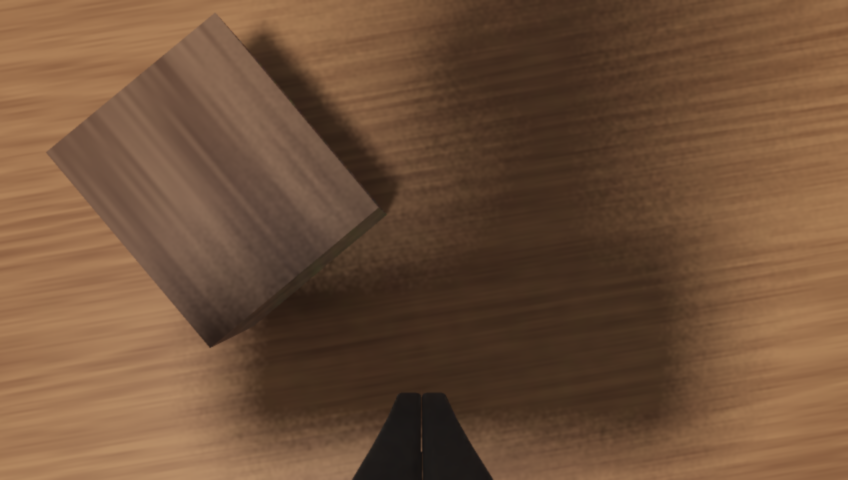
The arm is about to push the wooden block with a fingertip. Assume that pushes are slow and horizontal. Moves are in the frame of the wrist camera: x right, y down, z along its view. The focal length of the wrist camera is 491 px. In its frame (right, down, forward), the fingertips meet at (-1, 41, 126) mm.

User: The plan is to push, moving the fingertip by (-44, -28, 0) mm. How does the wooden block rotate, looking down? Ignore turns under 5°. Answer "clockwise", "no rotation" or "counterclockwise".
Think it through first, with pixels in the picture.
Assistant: The push goes from (421, 401) to (248, 291).
In the picture, it goes mostly left.
The center of mass is at (236, 187). Projected to the push's height, it's at (245, 189).
The push's line passes below the center of mass.
Pushing left, below the center of mass, turns it clockwise.
Answer: clockwise

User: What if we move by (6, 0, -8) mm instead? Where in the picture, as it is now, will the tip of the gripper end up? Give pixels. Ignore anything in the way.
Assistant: (447, 412)
